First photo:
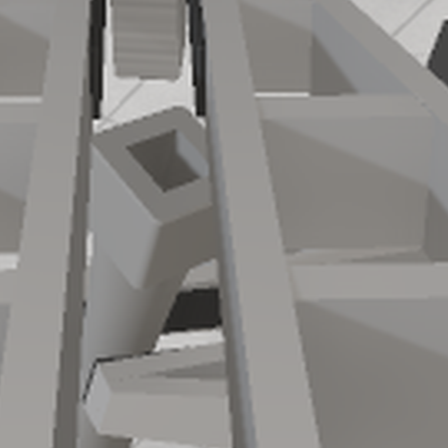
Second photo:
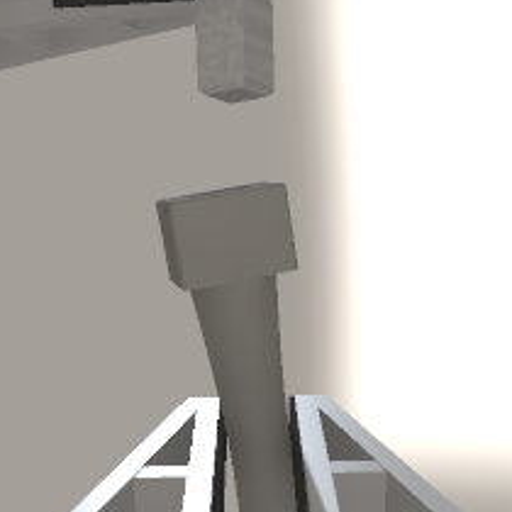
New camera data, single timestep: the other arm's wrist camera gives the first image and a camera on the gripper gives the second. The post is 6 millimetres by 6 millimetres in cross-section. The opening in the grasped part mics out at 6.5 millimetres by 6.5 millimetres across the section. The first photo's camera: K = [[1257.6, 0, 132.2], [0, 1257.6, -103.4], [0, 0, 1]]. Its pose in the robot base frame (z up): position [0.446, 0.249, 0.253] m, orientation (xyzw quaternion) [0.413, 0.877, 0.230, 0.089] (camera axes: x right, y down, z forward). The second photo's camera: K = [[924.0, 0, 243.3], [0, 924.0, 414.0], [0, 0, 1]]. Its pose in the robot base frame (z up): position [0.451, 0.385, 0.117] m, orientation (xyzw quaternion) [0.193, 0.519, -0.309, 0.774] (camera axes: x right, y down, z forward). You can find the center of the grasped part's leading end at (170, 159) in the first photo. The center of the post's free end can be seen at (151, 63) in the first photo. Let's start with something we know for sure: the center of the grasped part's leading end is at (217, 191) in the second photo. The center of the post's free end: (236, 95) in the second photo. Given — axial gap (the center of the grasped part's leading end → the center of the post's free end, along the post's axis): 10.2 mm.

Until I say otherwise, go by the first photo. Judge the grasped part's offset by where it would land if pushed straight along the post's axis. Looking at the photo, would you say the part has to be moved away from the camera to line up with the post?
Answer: Yes
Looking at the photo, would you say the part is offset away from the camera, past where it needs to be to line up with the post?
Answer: No
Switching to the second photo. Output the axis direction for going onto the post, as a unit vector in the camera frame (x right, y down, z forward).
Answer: [-0.03, -1.00, -0.08]
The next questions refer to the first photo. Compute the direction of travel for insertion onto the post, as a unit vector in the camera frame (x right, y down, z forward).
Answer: [-0.04, -0.87, -0.49]
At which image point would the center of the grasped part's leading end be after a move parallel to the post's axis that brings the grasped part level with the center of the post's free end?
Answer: (168, 74)
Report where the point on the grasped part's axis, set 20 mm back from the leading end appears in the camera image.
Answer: (130, 297)
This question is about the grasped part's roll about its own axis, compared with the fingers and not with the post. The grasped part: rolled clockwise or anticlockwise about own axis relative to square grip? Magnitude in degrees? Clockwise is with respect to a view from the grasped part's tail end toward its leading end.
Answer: Clockwise, 12 degrees
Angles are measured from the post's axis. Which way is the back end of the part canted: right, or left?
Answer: It's canted left.
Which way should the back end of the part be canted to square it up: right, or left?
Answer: It should be canted right.
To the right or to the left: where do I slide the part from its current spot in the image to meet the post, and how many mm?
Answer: To the left, 2 mm
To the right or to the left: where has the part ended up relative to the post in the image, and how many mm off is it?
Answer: To the right, 2 mm
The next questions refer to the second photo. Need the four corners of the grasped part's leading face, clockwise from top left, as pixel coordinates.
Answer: (154, 200), (261, 181), (287, 181), (167, 203)
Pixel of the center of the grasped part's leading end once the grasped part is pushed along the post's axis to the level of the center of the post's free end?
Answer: (214, 95)
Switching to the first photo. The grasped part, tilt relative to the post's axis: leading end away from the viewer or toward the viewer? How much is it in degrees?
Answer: Toward, 2 degrees
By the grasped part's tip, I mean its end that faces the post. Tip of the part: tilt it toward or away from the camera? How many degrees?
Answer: Away, 2°
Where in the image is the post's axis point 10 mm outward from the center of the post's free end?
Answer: (154, 145)
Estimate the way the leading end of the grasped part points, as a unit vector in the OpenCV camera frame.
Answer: [0.20, -0.83, -0.52]
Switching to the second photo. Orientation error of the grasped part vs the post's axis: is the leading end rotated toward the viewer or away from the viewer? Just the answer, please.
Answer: Toward
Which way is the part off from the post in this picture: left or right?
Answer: left
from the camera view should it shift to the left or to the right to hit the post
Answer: to the right
